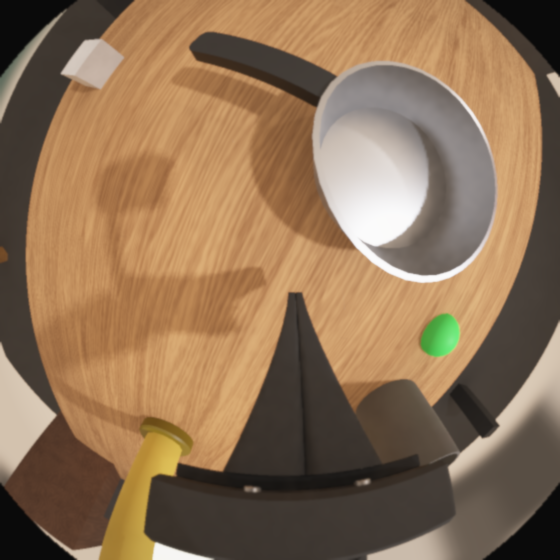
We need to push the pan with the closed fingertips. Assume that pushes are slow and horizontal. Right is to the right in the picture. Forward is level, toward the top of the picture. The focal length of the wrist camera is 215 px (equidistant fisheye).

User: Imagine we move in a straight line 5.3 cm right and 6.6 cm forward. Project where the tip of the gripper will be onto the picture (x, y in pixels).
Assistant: [378, 199]

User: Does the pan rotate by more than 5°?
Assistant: No

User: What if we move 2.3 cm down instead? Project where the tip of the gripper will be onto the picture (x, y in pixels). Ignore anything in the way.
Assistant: [292, 287]

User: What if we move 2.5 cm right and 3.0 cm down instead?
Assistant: [324, 284]

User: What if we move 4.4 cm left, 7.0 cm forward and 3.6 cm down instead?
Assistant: [234, 194]

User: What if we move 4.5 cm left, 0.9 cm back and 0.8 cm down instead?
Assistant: [230, 306]

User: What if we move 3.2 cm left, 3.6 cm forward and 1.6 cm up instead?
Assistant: [238, 247]

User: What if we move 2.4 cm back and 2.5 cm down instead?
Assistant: [292, 315]
